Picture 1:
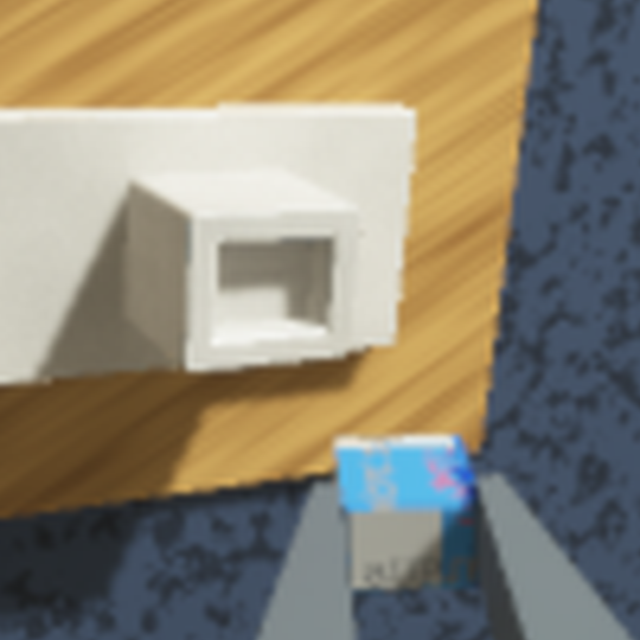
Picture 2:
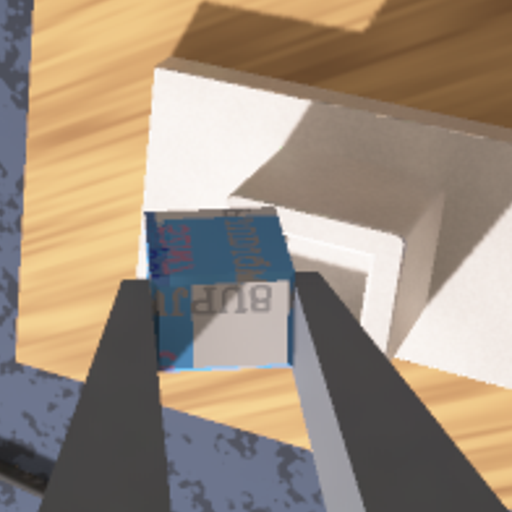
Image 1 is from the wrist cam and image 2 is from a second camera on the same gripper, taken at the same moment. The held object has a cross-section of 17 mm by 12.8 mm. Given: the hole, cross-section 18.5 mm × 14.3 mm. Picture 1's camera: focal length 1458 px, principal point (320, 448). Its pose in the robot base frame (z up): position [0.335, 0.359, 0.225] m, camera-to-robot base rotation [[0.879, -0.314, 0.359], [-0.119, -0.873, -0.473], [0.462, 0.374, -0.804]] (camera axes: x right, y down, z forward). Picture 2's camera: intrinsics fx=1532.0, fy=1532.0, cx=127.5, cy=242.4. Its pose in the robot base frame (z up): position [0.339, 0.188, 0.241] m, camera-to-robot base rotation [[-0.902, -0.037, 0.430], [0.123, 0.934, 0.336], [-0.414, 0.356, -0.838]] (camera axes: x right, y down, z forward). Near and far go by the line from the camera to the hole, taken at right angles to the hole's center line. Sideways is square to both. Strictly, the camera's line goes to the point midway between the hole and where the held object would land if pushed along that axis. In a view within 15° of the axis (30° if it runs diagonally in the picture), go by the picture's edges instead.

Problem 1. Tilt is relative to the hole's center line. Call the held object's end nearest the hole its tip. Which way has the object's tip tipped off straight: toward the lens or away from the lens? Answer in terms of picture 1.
Away from the lens, by 21°.

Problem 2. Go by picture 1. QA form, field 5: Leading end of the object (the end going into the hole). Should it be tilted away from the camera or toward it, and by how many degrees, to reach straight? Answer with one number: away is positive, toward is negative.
-21°

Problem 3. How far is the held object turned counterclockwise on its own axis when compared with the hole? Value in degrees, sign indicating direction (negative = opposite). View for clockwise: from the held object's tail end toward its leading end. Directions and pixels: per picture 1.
+7

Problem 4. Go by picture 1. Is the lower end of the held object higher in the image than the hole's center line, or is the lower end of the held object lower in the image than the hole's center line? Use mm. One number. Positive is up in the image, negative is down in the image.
-11.6

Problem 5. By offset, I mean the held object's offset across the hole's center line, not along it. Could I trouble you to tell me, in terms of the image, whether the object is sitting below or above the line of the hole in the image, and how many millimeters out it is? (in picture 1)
Below, 11.6 mm

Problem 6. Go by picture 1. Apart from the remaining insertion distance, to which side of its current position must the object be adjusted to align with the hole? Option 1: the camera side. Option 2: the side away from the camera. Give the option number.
1

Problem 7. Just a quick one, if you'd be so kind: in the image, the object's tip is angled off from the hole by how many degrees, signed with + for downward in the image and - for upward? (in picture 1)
-16°
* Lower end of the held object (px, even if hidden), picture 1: (398, 476)
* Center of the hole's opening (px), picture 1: (274, 289)
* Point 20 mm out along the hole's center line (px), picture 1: (336, 330)
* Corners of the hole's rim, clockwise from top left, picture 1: (220, 247), (331, 240), (324, 329), (216, 339)
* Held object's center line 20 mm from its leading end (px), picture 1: (410, 543)
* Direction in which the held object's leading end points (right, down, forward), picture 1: [-0.03, -0.41, 0.91]
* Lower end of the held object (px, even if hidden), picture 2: (209, 251)
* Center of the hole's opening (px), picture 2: (304, 285)
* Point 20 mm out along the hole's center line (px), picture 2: (260, 339)
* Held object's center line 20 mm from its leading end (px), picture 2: (222, 320)
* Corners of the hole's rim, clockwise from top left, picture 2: (253, 229), (369, 258), (356, 342), (243, 311)
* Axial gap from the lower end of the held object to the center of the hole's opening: 32.6 mm
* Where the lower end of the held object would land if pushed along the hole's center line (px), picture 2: (290, 172)
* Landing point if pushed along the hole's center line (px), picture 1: (293, 395)
